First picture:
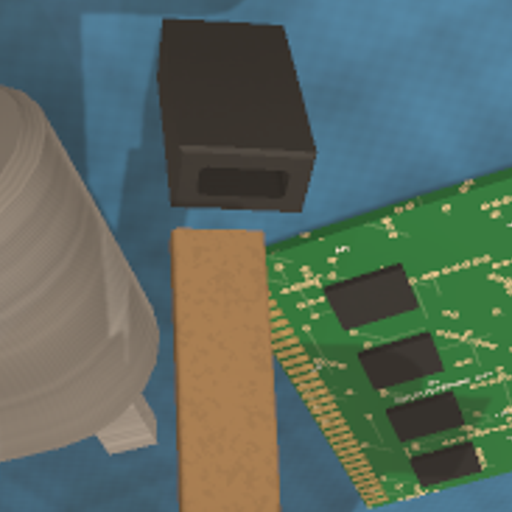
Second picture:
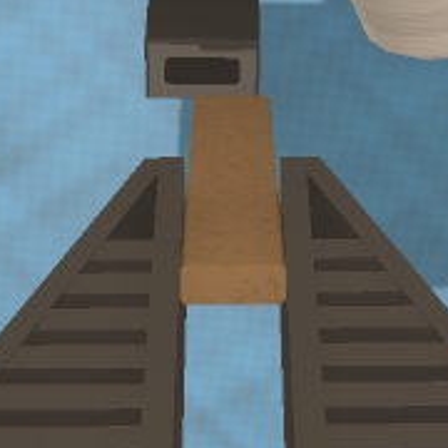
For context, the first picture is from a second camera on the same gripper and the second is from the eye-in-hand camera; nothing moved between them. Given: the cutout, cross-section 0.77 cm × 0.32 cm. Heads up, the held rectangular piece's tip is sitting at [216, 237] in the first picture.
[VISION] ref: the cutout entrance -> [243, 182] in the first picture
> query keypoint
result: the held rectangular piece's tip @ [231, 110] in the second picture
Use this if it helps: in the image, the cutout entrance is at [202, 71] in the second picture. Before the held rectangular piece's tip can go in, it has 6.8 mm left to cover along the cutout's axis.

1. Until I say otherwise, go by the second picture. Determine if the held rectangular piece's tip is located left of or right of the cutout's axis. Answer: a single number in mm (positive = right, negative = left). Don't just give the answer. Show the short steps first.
Tip at [231, 110], cutout at [202, 71]
Gap along the axis ≈ 6.8 mm
Pushed straight in, it lands at [231, 71]
Its miss has a component of 28.9 px right
Scale that way ≈ 9.86 px/mm
Offset = 28.9 / 9.86 = 2.9 mm
Answer: 2.9
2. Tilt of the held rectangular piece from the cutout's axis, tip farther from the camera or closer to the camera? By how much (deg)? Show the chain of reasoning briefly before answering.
Tip at [231, 110]
30 mm back along its center line: [232, 217]
If it were straight, that would be at [233, 326]
The difference has a component of 95.2 px closer to the camera
At about 9.88 px/mm, that's 95.2 / 9.88 = 9.6 mm
Its rear end leans asin(9.6 / 30) = 19° that way, so its tip points farther from the camera
Answer: farther, 19°
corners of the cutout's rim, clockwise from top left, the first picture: [200, 166], [290, 171], [284, 198], [195, 194]
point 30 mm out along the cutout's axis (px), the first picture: [287, 481]
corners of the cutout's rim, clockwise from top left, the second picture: [164, 57], [240, 58], [240, 84], [164, 84]
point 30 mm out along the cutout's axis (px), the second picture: [197, 269]
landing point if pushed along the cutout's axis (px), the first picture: [208, 181]
